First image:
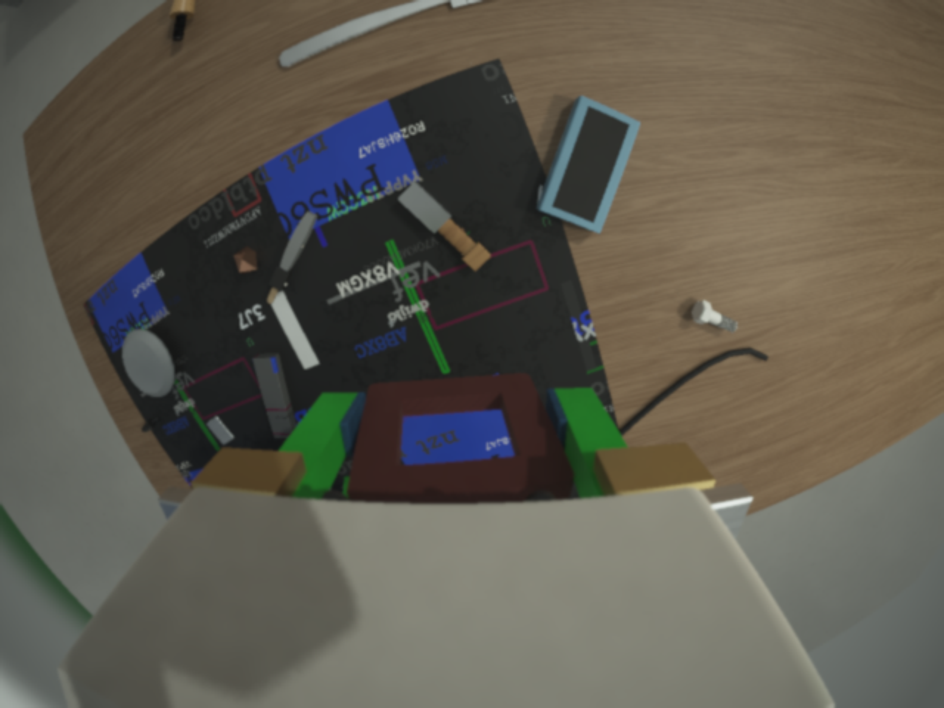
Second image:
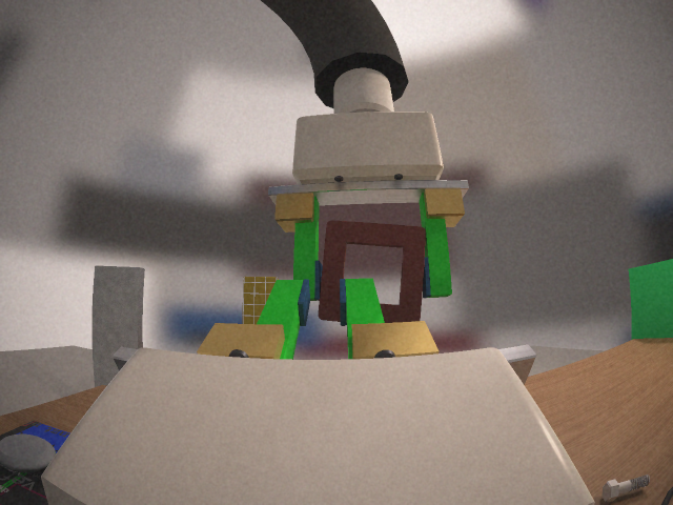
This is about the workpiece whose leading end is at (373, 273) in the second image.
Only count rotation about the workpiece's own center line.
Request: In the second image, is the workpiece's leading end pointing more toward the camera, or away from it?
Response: toward

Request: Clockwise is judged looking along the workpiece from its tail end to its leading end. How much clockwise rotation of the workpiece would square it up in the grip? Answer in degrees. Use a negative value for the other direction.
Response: 6
